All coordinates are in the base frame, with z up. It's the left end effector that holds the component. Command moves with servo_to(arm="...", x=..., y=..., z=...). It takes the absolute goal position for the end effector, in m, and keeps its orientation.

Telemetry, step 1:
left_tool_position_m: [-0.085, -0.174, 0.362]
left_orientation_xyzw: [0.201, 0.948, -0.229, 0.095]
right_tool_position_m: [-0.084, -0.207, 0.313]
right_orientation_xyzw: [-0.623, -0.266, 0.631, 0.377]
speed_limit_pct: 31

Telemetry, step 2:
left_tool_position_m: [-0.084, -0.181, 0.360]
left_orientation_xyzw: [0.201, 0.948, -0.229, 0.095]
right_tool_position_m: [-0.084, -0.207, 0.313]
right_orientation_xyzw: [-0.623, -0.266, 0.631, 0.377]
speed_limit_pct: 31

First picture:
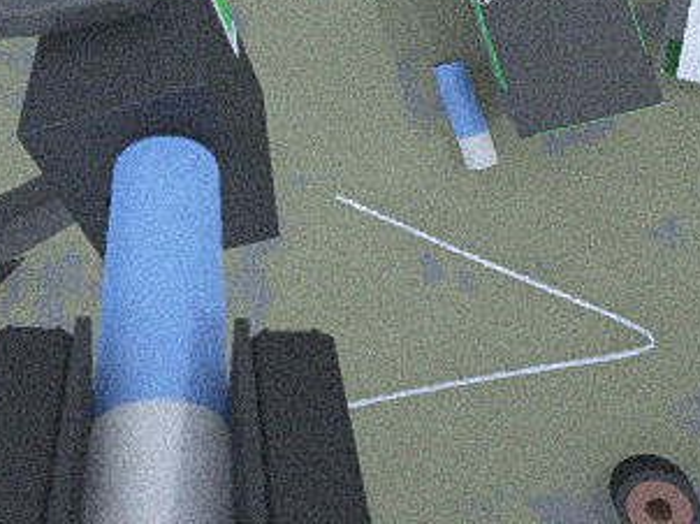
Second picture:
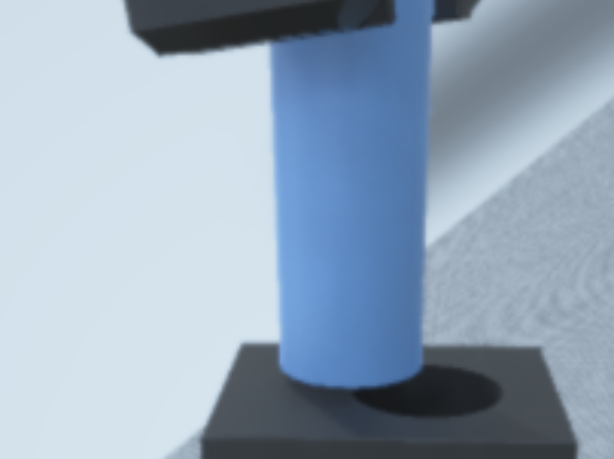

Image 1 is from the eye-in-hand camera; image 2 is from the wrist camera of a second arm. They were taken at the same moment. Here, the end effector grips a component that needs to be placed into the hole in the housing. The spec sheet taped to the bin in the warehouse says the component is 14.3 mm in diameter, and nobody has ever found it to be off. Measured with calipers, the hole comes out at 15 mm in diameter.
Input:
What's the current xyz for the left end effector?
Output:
[-0.084, -0.181, 0.360]
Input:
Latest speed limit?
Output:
31%
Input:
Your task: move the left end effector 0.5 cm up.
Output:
servo_to(arm="left", x=-0.084, y=-0.181, z=0.365)
